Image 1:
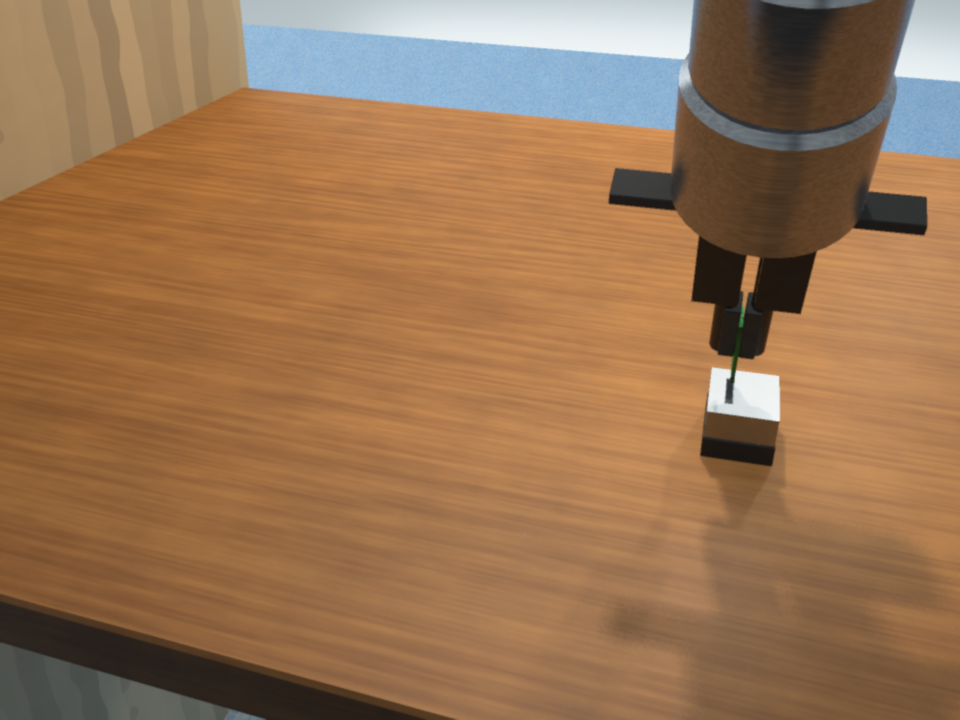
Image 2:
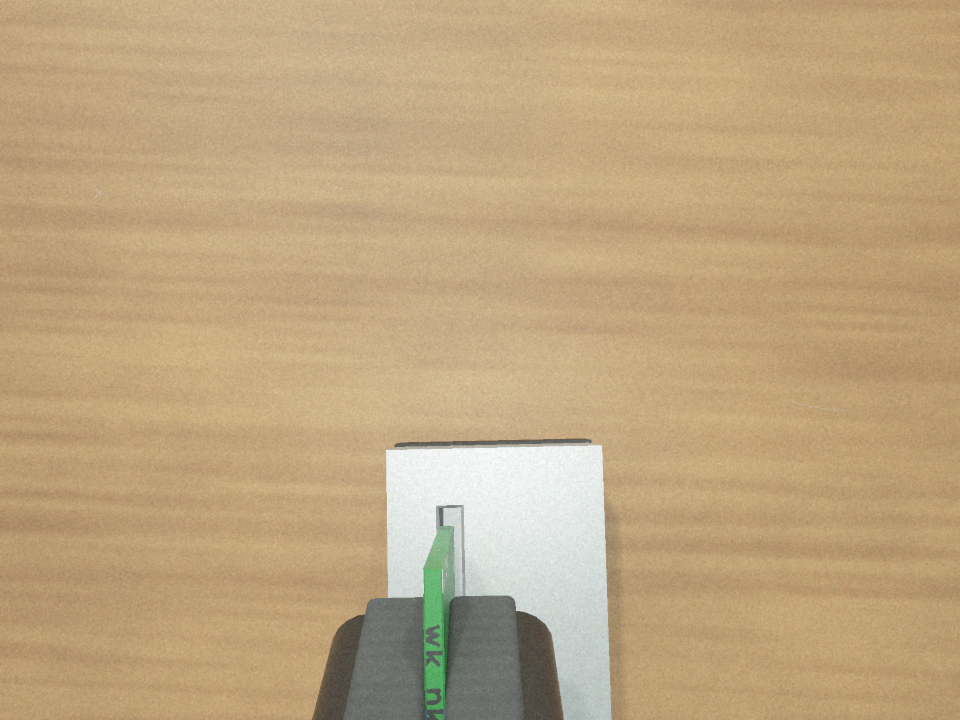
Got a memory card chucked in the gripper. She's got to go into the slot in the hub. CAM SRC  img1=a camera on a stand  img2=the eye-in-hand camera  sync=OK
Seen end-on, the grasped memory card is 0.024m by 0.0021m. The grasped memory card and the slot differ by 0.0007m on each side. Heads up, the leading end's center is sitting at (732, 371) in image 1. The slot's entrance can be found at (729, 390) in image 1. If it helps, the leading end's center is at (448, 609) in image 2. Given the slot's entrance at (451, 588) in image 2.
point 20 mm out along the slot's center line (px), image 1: (734, 357)
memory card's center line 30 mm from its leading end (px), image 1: (740, 319)
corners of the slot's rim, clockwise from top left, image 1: (727, 378), (734, 379), (732, 403), (725, 402)
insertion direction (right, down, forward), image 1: [-0.01, 0.87, 0.49]
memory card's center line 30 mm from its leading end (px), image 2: (435, 680)
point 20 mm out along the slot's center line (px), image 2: (444, 621)
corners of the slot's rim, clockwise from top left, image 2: (438, 508), (460, 508), (464, 670), (441, 670)
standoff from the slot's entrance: 11.6 mm
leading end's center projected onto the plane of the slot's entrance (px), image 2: (451, 592)
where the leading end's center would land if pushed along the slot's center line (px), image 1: (729, 391)
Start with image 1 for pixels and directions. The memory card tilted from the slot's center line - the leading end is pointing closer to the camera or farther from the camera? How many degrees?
0°
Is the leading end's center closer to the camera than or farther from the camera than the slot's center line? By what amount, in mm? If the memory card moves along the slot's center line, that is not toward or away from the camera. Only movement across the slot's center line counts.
closer, 0.5 mm
